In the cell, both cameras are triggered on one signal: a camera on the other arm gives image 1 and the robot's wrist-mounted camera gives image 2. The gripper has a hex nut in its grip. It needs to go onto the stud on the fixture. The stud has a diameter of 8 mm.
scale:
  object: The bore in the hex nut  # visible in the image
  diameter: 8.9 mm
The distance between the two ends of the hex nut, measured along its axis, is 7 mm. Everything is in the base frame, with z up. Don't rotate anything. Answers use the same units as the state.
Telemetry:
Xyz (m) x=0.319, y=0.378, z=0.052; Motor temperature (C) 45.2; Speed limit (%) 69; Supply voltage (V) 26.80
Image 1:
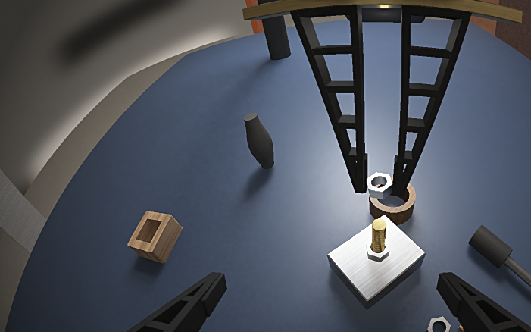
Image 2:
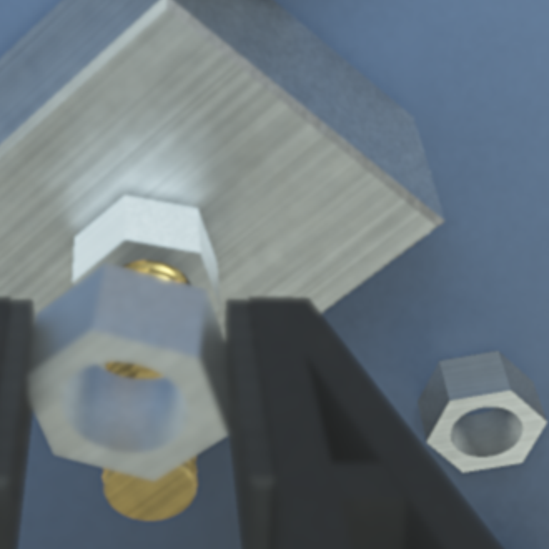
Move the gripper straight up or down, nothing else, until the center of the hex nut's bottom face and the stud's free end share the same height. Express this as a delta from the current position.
x=0.000, y=0.000, z=-0.003
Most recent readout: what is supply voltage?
26.80 V
